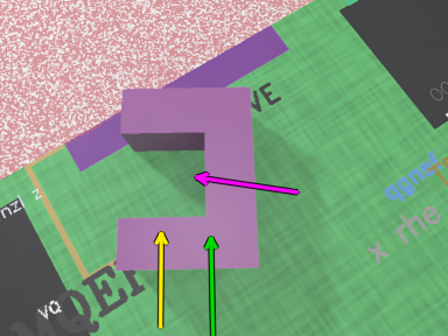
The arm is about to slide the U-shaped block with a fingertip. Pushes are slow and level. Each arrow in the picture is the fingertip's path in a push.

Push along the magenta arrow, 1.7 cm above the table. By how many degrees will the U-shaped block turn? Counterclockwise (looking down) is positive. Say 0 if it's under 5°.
0

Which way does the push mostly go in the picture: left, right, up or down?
left
